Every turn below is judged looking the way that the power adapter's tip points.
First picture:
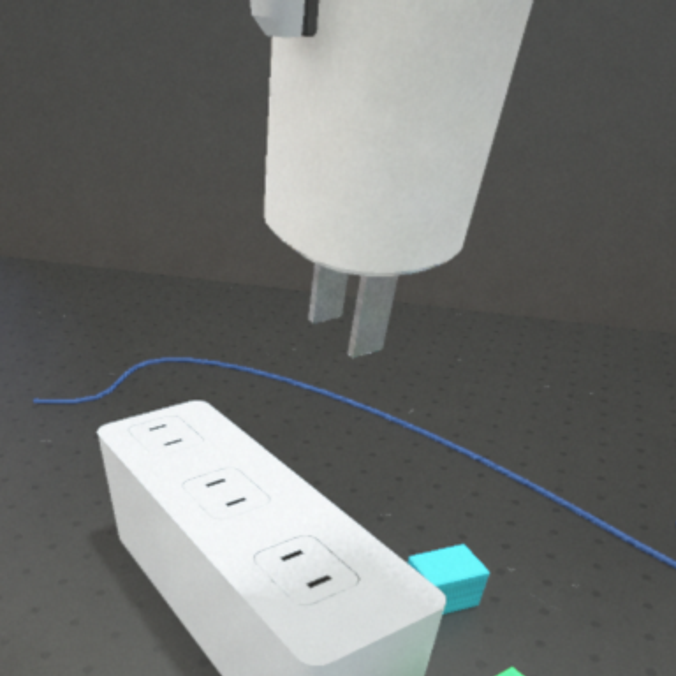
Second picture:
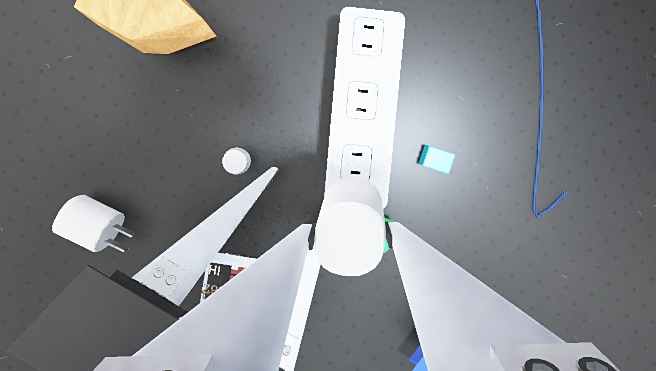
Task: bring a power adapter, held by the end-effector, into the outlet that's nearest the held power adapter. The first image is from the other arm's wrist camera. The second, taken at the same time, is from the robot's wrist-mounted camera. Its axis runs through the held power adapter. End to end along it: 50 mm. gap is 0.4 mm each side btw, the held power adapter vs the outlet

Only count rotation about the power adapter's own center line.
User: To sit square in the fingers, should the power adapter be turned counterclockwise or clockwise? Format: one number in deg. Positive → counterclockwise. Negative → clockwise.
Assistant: +7.7
